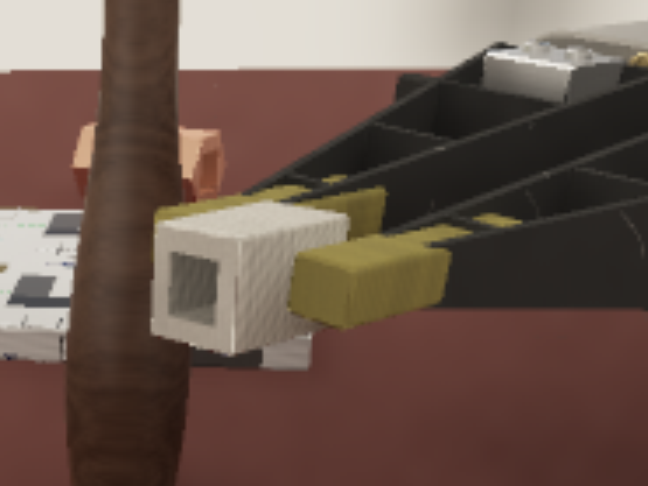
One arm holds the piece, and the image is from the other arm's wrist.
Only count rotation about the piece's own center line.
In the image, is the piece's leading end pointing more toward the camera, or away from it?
toward
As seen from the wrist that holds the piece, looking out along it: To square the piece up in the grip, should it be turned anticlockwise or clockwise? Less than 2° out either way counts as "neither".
anticlockwise
